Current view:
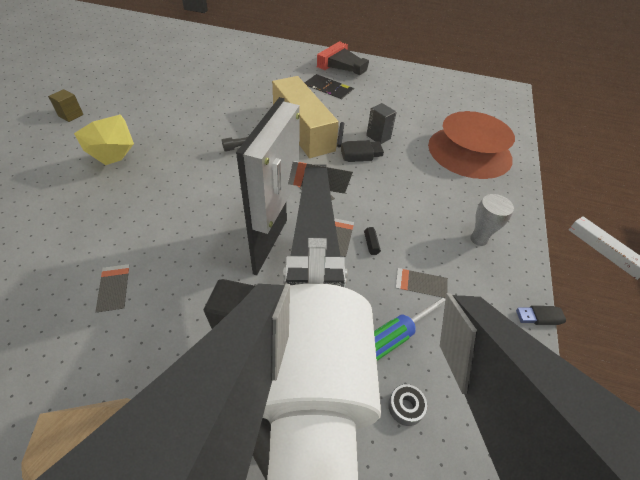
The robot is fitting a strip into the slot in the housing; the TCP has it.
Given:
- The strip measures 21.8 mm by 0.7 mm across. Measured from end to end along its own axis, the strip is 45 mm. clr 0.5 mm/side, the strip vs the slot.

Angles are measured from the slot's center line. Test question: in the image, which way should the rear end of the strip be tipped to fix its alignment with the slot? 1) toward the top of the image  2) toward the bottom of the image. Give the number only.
2

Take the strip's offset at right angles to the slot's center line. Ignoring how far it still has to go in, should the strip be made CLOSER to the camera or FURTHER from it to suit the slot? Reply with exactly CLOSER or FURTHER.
CLOSER

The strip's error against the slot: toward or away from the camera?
Away

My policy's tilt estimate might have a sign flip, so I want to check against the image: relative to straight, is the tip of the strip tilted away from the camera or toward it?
The tip is tilted toward the camera.

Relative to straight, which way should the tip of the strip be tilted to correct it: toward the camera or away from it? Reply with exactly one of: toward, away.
away

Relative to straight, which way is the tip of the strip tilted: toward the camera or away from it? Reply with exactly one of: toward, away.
toward

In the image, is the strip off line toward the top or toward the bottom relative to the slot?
Toward the top

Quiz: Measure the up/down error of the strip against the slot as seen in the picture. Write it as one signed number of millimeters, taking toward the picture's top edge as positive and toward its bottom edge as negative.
+5.1 mm
